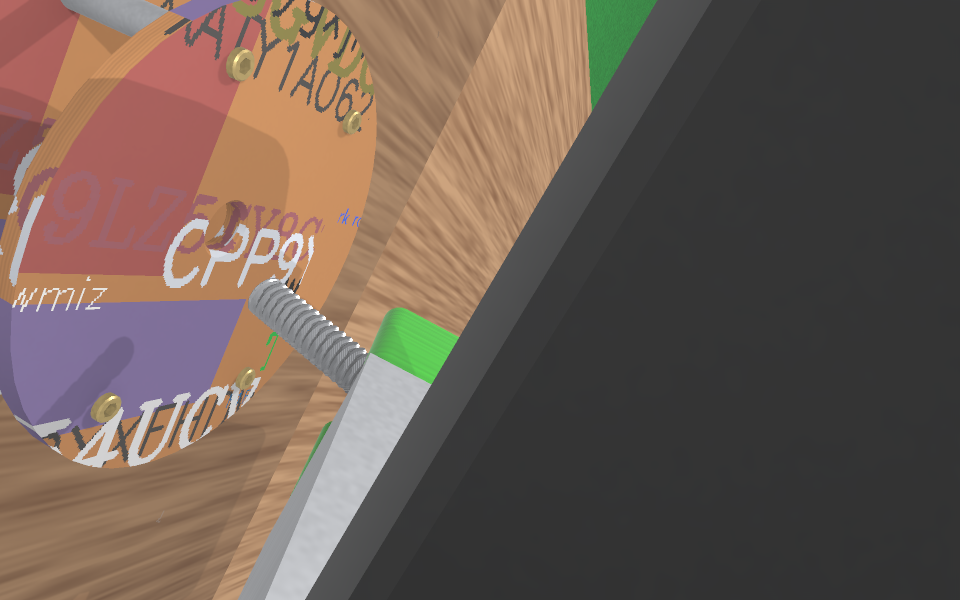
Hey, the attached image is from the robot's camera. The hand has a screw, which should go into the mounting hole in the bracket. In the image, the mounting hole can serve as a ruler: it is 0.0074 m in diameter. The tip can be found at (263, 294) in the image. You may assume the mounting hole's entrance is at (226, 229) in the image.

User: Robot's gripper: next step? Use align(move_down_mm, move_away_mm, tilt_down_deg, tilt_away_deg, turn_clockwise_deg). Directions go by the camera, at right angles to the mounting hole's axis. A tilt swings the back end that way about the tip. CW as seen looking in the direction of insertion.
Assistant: align(-5.8, 1.0, -10, 7, 0)
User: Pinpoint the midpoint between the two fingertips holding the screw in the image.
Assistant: (432, 410)
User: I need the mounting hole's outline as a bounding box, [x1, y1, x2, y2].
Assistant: [208, 205, 244, 252]
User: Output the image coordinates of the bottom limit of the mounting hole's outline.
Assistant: (214, 251)
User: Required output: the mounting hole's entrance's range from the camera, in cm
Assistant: 11.0 cm
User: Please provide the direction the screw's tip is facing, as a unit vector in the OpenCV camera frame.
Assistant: [-0.76, -0.55, 0.35]
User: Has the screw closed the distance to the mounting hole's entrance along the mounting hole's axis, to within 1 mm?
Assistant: No
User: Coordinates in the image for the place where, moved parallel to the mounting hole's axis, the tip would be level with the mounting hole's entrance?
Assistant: (203, 262)
